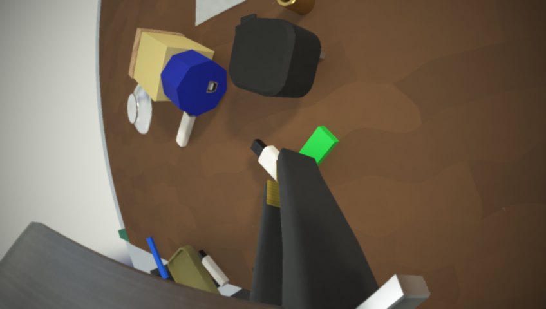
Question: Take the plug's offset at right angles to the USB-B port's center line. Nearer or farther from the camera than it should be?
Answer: farther
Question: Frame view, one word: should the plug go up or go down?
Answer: up
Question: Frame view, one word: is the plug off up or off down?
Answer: down
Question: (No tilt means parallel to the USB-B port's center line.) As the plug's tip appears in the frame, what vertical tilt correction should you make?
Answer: Tip tilted down
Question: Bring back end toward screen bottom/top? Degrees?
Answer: Toward screen top, 6.2°
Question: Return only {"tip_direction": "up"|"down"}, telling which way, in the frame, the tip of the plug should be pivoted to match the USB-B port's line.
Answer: {"tip_direction": "down"}
